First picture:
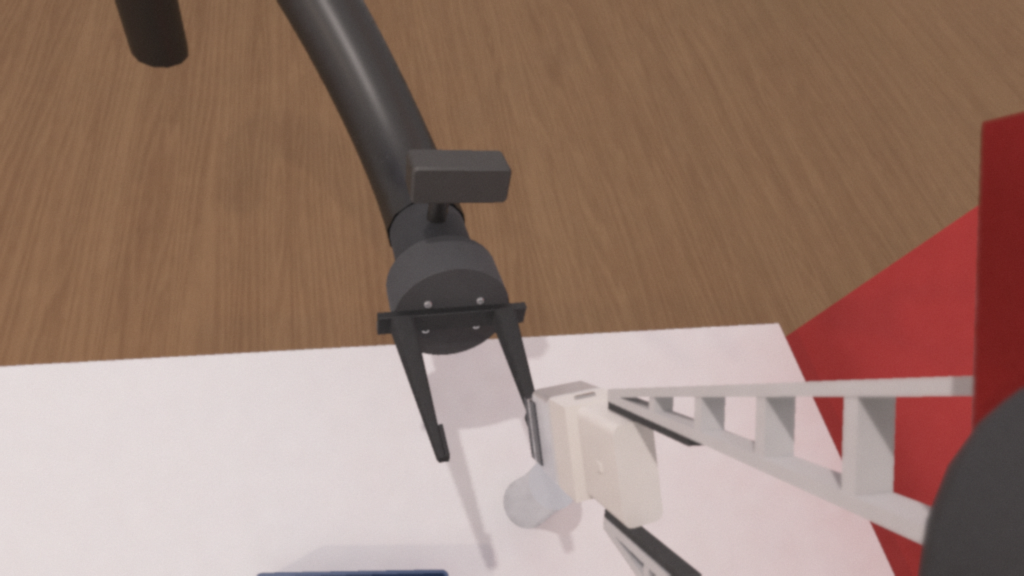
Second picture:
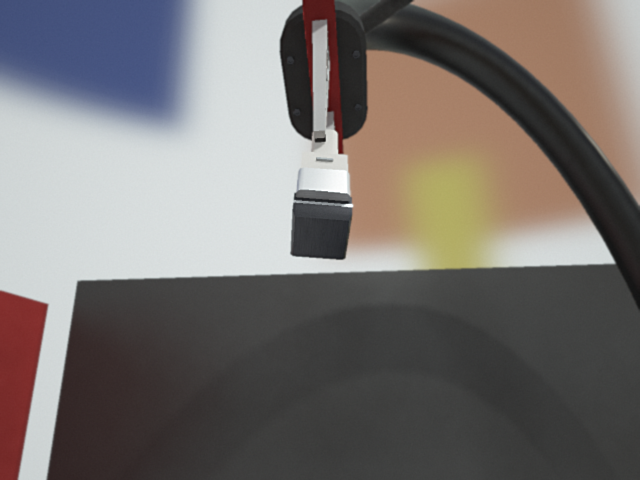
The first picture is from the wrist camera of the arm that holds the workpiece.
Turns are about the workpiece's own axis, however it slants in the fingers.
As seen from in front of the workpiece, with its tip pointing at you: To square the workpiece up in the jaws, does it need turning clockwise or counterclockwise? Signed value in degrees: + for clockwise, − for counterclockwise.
-10

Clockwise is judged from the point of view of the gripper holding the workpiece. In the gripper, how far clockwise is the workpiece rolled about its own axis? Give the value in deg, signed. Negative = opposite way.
-10

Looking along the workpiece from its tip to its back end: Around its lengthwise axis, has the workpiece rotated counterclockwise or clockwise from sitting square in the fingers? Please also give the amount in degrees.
clockwise, 10 degrees

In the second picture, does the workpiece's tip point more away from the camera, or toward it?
toward
